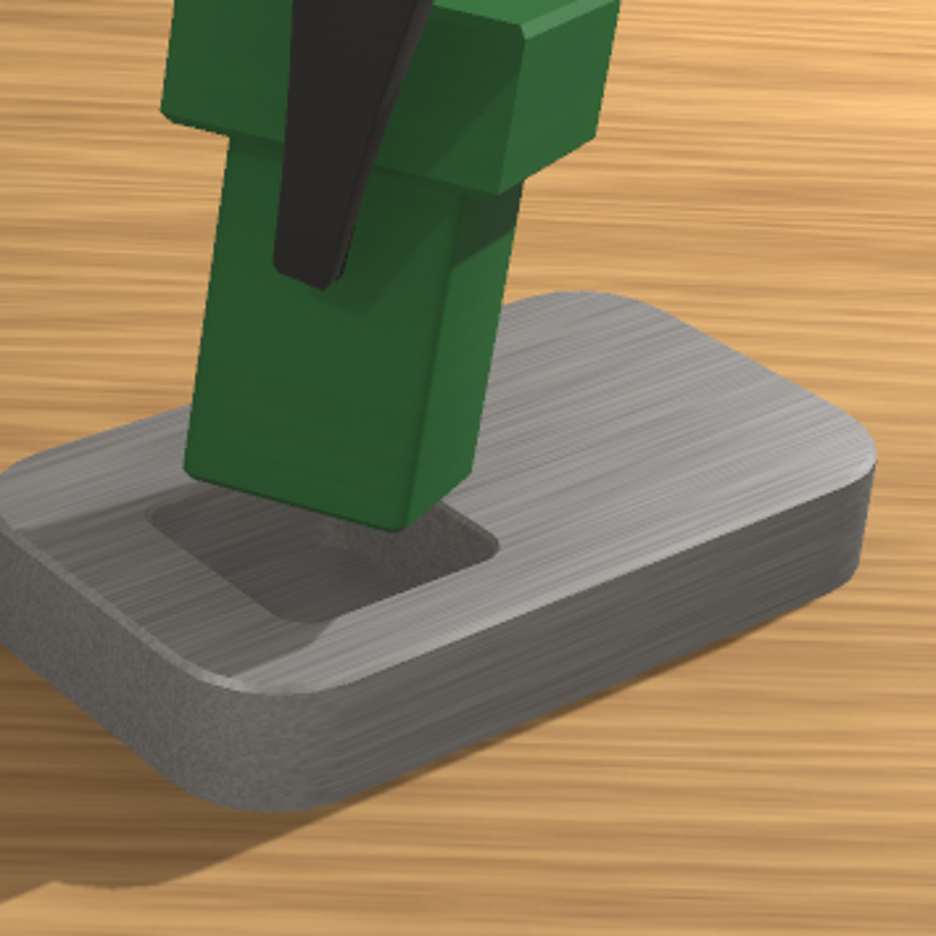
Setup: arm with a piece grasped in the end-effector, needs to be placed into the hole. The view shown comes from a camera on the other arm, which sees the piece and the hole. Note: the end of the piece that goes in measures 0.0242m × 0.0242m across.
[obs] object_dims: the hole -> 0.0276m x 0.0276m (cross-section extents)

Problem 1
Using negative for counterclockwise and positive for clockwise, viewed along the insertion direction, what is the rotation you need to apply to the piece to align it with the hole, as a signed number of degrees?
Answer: +30°
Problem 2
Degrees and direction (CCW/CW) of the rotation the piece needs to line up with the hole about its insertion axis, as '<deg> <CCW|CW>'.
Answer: 30 CW
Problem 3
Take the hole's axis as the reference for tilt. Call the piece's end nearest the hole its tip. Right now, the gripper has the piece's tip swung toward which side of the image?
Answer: Left
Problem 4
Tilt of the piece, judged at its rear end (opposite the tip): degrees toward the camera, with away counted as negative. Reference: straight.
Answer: -10°
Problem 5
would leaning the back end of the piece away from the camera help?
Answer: no
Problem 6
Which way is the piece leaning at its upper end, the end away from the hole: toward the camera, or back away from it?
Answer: Back away from it
